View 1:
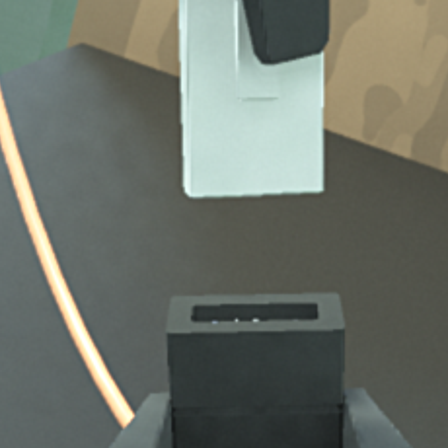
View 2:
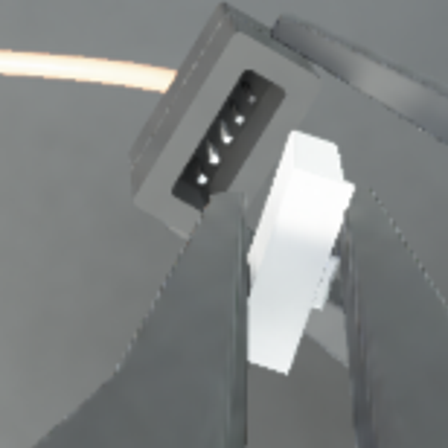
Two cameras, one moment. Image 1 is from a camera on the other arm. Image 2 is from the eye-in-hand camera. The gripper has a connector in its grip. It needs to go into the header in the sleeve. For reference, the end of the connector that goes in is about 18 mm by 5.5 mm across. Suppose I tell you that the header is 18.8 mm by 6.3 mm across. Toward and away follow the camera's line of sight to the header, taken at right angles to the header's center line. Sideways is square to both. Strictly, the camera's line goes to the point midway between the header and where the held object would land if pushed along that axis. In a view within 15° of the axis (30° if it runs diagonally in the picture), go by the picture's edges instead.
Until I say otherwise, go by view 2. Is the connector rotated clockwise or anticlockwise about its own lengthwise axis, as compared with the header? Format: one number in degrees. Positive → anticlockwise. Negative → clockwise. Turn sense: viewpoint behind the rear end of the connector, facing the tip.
12.4

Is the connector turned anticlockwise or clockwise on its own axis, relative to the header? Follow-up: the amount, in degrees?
12.4° anticlockwise

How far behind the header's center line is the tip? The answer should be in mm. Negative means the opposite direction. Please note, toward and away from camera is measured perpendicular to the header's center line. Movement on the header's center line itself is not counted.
4.6

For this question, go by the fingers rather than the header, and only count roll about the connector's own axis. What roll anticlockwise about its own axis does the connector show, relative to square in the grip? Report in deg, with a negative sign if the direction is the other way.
-21.0

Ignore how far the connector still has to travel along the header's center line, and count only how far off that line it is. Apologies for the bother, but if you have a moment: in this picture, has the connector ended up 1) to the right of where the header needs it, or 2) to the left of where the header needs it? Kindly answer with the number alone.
1

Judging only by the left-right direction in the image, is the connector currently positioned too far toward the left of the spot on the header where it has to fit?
No

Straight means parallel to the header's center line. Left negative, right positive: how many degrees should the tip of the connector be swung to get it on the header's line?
-4.8°

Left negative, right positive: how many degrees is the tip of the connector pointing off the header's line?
4.8°

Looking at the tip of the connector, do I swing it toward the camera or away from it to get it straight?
Toward

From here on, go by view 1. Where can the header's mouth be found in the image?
x=255, y=312

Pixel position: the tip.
x=253, y=192

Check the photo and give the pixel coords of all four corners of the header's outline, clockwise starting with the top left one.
x=192, y=304, x=317, y=302, x=320, y=319, x=190, y=322

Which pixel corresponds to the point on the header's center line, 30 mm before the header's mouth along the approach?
x=251, y=111

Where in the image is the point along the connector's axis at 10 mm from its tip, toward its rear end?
x=252, y=117

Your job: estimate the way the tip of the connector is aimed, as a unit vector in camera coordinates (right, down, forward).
[0.01, 0.96, 0.29]

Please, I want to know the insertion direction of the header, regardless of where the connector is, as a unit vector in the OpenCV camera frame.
[0.01, 0.91, 0.42]

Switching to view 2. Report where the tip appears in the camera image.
x=289, y=211

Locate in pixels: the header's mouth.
x=228, y=142

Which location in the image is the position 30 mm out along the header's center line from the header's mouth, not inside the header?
x=253, y=212

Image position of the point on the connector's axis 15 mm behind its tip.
x=290, y=241

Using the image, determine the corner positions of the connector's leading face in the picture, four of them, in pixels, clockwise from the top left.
x=292, y=129, x=338, y=145, x=286, y=292, x=240, y=277

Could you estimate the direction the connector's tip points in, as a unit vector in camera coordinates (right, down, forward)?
[0.00, -0.14, 0.99]

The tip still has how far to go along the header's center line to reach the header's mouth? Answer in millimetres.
20.4 mm

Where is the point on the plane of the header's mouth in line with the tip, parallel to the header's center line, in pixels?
x=268, y=164

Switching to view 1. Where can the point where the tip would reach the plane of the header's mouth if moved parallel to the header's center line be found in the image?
x=256, y=329
